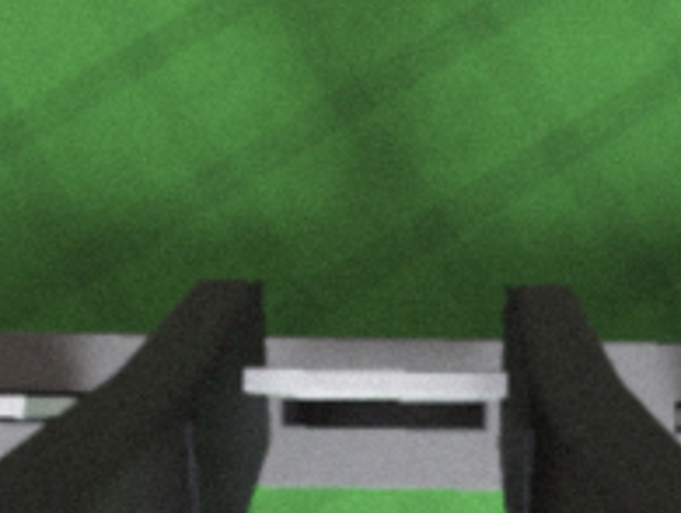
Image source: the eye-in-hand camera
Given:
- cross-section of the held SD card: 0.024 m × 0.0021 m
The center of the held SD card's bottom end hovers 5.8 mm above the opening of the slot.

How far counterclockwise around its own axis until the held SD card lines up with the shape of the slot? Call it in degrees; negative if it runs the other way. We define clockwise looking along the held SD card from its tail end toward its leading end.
0.0
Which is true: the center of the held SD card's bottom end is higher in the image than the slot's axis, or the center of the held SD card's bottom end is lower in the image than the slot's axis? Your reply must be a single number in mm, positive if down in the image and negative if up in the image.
-2.8
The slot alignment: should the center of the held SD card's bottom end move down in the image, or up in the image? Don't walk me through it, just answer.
Down
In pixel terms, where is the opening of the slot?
(383, 412)
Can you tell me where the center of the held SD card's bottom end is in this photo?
(393, 389)
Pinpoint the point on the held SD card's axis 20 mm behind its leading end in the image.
(383, 385)
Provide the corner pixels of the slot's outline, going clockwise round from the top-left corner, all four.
(281, 394), (486, 397), (486, 431), (280, 427)
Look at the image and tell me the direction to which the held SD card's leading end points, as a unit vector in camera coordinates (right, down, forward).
[0.00, 0.12, 0.99]
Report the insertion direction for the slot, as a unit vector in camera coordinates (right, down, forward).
[0.01, 0.12, 0.99]
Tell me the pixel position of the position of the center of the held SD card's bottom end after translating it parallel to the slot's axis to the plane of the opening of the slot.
(395, 391)
